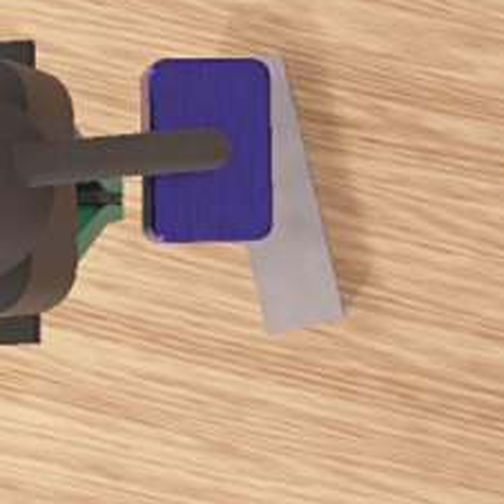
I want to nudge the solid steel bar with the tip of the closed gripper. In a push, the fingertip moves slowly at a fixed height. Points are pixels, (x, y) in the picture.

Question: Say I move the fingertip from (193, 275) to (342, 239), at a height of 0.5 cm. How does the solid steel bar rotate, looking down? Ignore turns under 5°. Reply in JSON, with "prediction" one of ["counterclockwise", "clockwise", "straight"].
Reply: {"prediction": "counterclockwise"}
